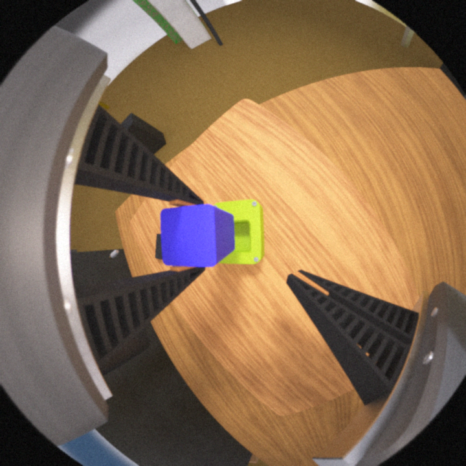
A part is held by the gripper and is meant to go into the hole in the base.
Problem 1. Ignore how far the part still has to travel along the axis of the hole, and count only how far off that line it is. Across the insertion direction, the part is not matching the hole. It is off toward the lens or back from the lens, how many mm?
Back from the lens, 3 mm.

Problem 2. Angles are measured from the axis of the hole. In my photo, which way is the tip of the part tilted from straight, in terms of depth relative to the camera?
Away from the camera

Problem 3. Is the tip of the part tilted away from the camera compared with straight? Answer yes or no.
yes

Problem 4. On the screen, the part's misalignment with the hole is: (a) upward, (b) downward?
(a) upward

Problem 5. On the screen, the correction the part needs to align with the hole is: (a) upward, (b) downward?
(b) downward

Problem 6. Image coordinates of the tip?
(216, 233)

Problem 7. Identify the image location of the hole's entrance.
(234, 237)

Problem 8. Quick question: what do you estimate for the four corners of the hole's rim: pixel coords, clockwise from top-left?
(220, 222), (248, 221), (249, 252), (220, 252)

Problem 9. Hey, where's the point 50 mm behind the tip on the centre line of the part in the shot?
(194, 235)

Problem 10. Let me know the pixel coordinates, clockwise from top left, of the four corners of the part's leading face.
(198, 215), (233, 213), (235, 251), (199, 251)

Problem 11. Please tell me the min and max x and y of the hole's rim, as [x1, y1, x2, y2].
[220, 221, 249, 252]

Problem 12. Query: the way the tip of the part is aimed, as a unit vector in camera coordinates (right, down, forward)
[0.18, -0.04, 0.98]

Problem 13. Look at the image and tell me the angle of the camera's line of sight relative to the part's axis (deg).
16°

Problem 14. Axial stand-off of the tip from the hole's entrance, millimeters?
Unclear at this size: roughly 24 to 44 mm. A closer look would settle it.

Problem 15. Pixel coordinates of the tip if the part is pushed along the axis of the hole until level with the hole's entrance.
(231, 233)
